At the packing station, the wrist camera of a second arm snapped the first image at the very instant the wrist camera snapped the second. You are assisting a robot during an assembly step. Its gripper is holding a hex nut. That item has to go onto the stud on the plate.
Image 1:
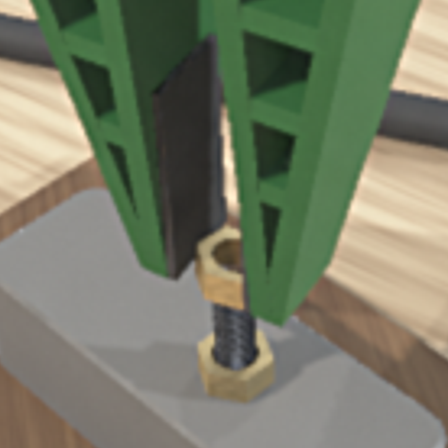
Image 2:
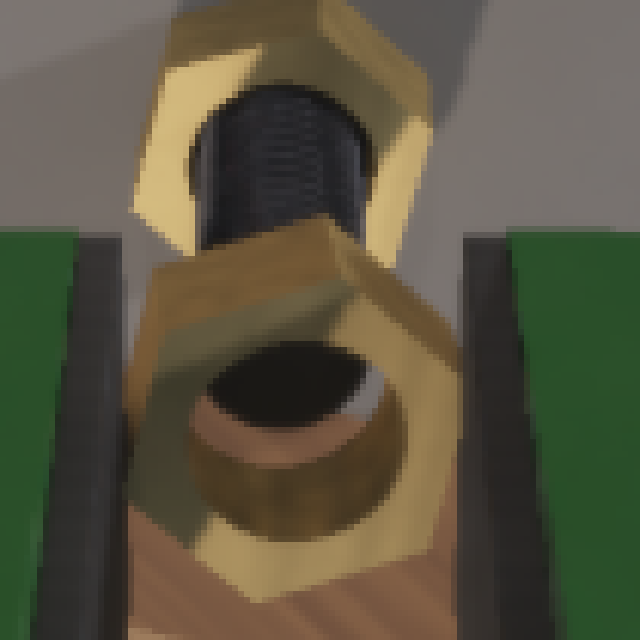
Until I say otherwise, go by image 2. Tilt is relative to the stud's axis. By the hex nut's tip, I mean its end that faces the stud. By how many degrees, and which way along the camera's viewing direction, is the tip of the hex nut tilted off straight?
4° away from the camera

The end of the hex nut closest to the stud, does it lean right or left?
It leans left.

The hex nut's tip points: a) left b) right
a
